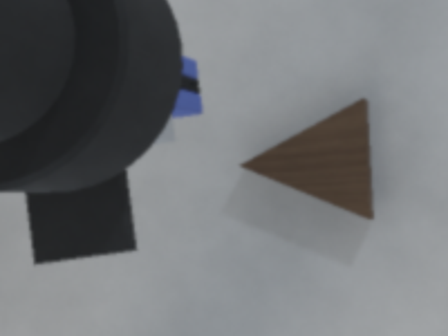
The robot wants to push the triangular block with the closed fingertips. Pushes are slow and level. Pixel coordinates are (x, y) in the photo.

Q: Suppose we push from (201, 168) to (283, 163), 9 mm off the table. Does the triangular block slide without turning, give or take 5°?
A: Yes.
